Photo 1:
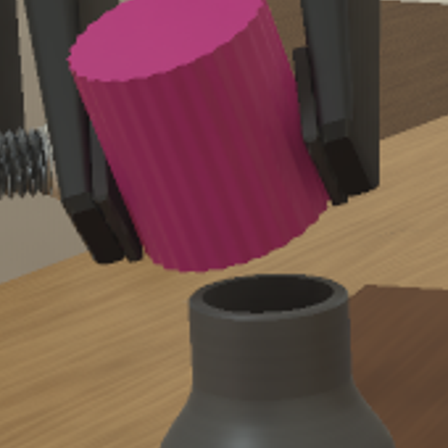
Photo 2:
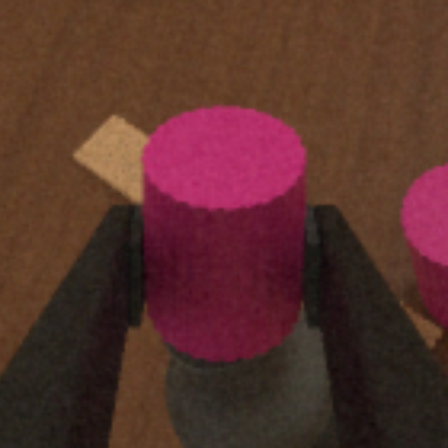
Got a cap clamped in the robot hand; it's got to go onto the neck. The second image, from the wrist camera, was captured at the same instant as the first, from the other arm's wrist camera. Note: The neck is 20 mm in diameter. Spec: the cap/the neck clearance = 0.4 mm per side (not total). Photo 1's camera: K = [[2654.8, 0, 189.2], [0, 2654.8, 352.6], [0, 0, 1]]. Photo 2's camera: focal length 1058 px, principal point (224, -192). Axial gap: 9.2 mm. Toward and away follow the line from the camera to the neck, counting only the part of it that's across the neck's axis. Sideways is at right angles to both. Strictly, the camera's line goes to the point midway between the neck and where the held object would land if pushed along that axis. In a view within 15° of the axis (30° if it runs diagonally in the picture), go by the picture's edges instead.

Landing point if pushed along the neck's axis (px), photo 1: (241, 286)
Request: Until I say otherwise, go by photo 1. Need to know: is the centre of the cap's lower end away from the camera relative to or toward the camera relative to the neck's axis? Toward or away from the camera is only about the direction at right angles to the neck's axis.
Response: Away
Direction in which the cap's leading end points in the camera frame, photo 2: [0.00, 0.95, 0.32]
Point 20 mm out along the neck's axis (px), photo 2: (184, 243)
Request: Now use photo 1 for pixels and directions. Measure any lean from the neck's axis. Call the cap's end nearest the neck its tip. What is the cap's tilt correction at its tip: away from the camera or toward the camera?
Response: The tip needs 15° toward the camera.
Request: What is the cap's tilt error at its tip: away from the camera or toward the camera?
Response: The tip is off by 15° away from the camera.
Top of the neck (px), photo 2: (216, 311)
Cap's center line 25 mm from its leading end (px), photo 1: (171, 43)
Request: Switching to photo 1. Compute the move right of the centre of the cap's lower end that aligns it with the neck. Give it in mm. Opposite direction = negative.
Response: 3.2
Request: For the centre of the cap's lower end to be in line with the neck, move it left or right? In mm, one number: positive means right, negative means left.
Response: 3.2
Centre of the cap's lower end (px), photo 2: (224, 298)
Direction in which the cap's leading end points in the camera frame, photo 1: [0.33, 0.80, 0.50]
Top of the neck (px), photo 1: (267, 294)
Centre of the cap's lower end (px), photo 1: (238, 215)
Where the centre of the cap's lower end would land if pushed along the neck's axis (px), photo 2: (238, 328)
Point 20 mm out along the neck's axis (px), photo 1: (260, 136)
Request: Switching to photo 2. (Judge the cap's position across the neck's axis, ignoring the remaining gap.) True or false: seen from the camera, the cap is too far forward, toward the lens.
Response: True
